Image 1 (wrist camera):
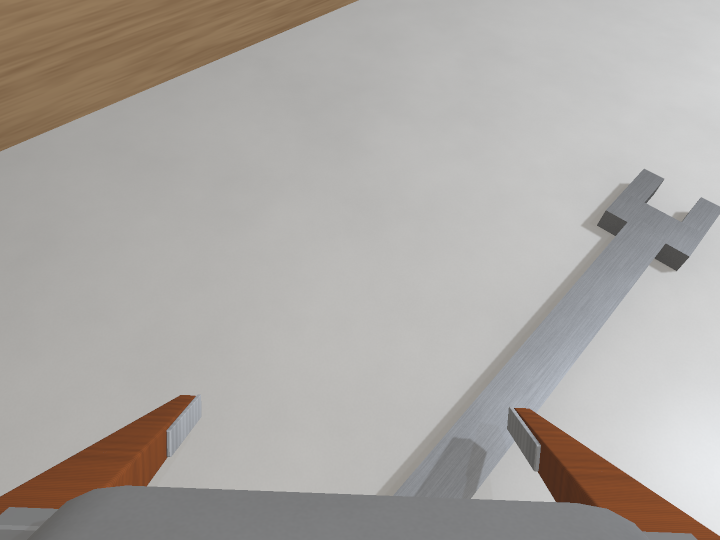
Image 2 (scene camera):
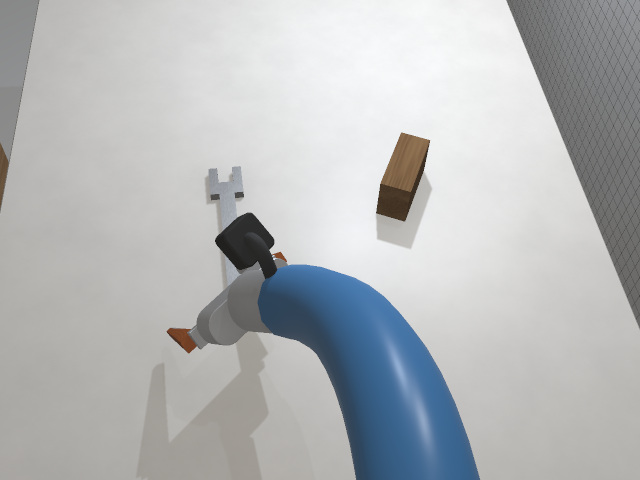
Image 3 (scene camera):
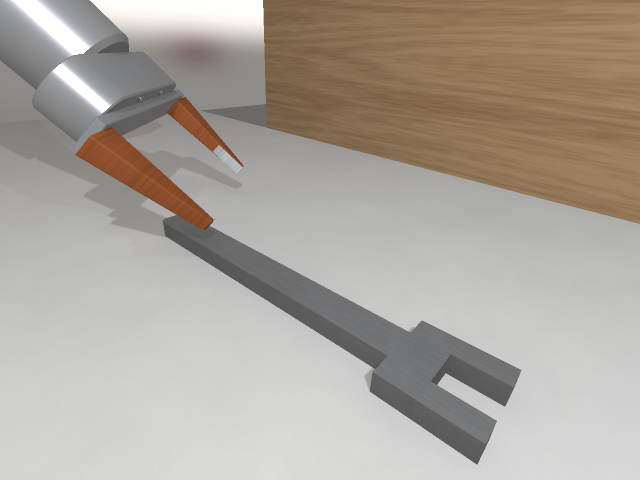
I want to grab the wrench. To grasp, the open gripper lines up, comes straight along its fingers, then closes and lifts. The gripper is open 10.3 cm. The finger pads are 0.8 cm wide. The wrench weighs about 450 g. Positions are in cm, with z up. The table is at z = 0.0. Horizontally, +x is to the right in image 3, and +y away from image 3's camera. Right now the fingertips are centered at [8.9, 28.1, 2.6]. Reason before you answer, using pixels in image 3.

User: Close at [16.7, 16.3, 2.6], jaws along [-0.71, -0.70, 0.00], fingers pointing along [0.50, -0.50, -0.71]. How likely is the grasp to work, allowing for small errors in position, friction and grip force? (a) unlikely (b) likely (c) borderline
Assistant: Open fingertips: [246, 345] and [405, 253]
Their height above the table: 2.6 cm
Way in: clear.
Between the pads: nothing. They close 1.7 cm short of it.
Answer: a
